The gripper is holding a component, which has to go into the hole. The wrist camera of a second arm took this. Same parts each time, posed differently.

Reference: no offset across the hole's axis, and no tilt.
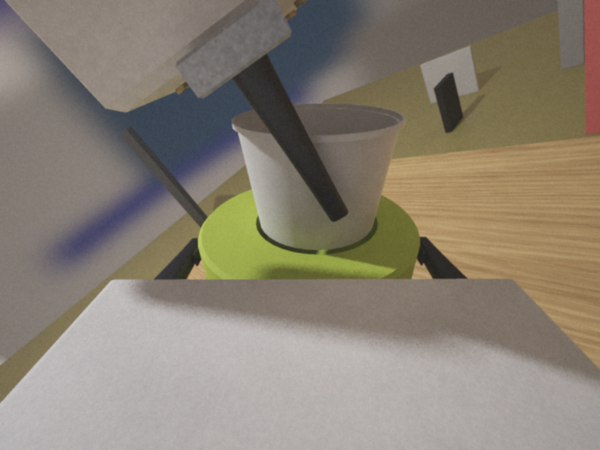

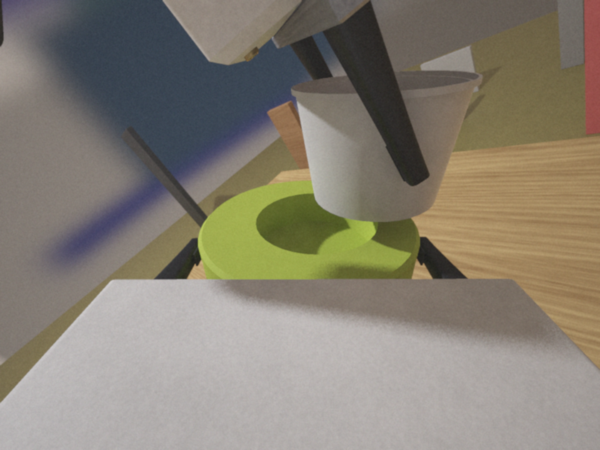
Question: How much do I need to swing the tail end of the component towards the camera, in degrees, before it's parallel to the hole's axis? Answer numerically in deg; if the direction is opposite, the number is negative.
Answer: -1

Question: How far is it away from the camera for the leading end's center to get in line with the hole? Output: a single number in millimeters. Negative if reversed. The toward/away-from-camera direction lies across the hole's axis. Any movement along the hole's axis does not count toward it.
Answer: -6

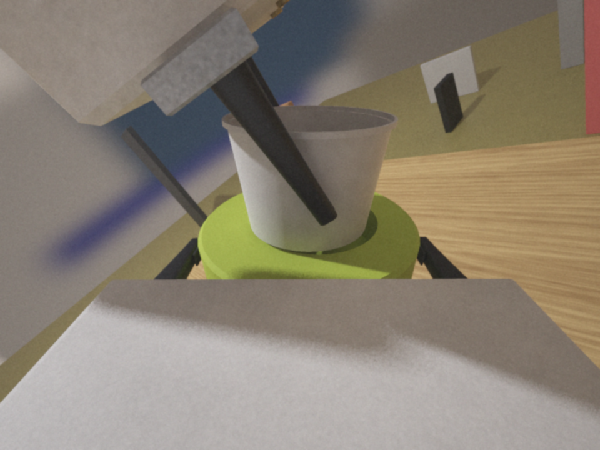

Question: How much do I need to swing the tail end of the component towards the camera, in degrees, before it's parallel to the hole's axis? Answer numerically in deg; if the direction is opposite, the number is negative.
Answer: 2

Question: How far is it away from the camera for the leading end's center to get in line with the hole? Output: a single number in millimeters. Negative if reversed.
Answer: 3

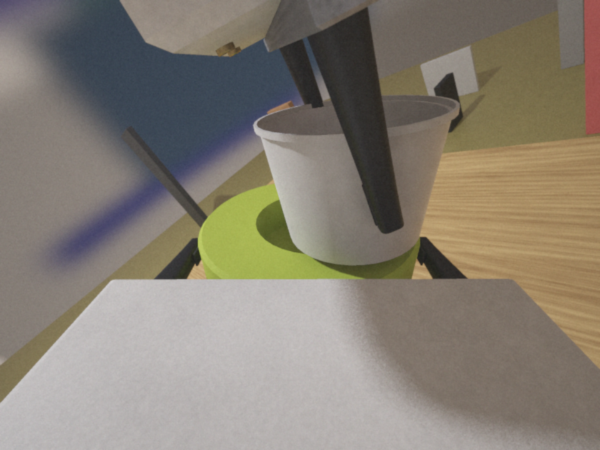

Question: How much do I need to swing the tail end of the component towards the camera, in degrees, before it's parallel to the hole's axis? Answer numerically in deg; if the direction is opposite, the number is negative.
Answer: 0

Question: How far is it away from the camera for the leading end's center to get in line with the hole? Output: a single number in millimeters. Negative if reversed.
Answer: 13

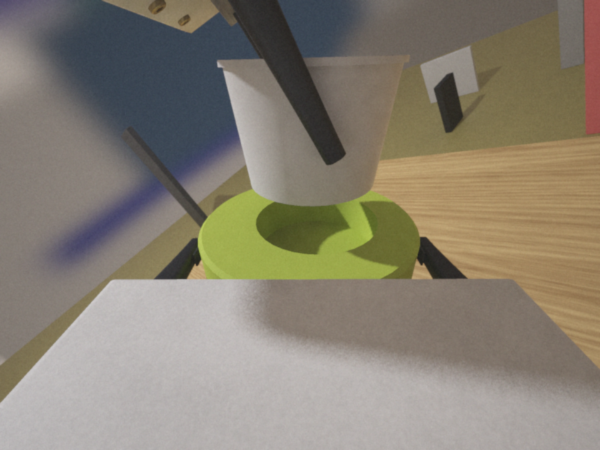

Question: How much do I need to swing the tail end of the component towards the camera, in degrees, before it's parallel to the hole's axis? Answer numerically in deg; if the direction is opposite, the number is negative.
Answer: 0

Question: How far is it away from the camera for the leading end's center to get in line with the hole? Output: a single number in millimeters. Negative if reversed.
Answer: 0

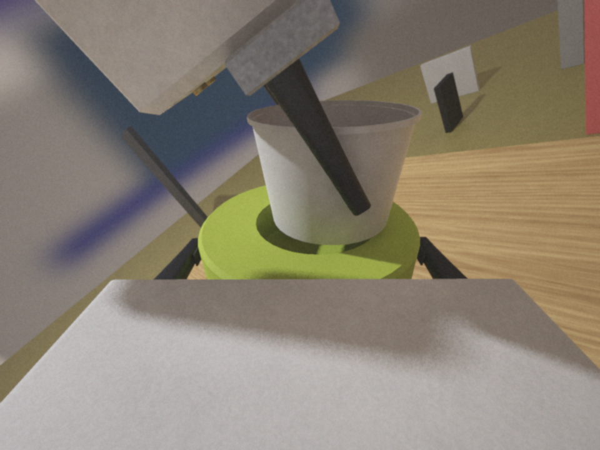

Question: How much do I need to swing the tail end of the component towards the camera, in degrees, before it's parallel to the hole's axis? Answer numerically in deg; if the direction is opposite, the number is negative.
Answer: 1

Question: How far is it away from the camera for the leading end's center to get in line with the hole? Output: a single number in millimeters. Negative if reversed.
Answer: -1

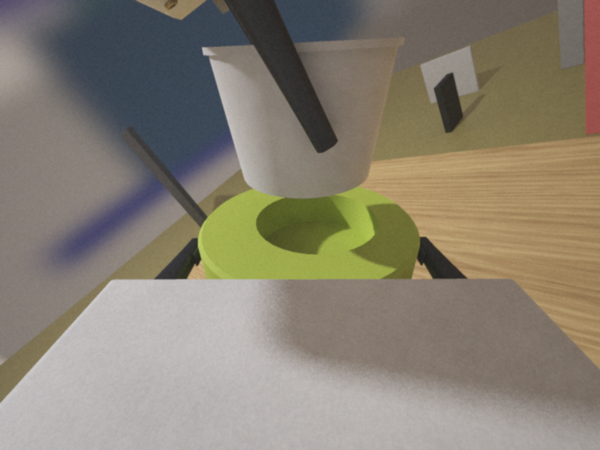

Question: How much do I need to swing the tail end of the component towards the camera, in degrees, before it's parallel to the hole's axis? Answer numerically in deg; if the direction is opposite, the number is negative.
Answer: -2

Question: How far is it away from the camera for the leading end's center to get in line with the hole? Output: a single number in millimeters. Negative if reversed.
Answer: 1

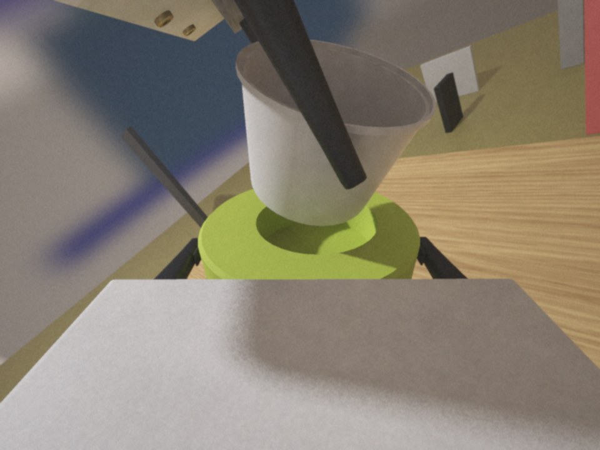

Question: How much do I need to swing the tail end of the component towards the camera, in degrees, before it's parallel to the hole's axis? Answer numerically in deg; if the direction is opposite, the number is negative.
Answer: -17

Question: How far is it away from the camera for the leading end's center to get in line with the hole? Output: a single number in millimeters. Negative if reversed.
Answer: -2
